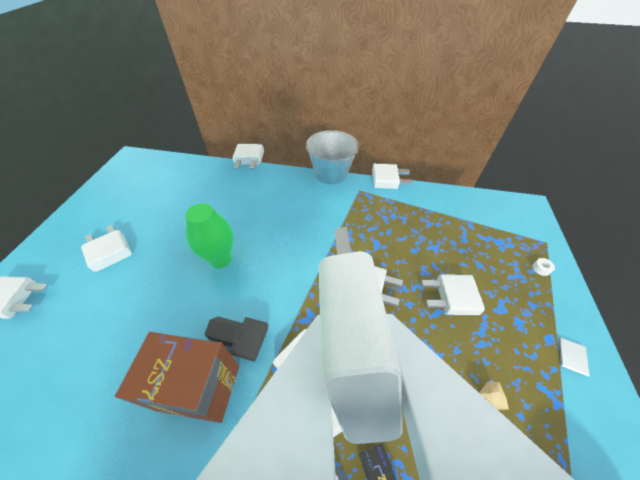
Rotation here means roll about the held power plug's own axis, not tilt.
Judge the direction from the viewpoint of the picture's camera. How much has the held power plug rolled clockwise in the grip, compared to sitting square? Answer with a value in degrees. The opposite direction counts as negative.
-12
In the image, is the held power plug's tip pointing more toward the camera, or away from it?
away
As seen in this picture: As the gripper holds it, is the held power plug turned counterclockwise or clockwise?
counterclockwise
